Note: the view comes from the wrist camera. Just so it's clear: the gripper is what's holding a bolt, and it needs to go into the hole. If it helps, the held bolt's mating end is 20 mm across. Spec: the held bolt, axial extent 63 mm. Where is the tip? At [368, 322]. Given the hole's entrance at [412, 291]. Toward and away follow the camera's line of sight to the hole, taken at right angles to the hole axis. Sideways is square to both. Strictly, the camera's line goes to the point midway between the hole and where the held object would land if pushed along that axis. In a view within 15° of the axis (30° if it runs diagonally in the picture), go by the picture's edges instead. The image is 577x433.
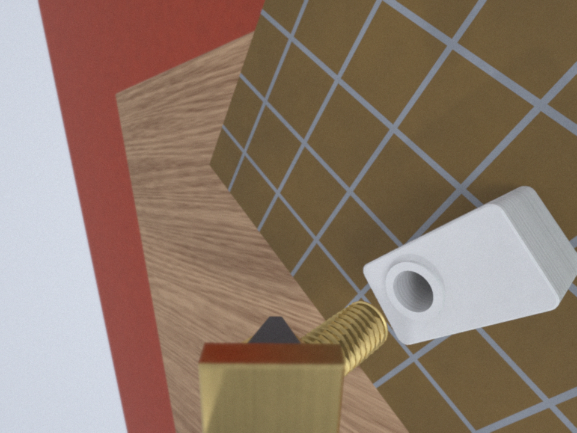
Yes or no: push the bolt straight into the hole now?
Yes. It's lined up and straight, so push it straight in.

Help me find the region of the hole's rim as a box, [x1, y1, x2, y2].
[393, 270, 433, 312]

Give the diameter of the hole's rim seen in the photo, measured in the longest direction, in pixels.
46 px

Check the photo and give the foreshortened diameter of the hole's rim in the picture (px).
35 px

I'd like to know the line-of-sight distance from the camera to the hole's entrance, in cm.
19.0 cm

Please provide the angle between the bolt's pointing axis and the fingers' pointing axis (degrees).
47°

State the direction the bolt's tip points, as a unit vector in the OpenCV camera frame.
[0.71, -0.24, 0.66]

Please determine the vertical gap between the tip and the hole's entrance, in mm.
37 mm

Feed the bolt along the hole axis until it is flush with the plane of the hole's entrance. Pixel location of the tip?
[412, 291]
